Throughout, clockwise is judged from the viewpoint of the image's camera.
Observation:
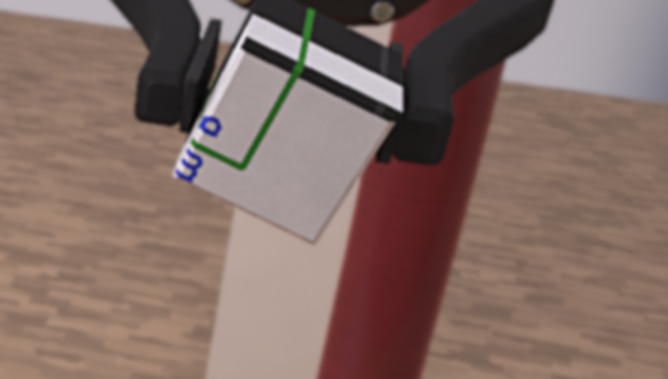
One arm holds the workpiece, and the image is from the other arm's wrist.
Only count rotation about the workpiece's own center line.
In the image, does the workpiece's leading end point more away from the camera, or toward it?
Toward

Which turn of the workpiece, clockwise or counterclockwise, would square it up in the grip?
Counterclockwise
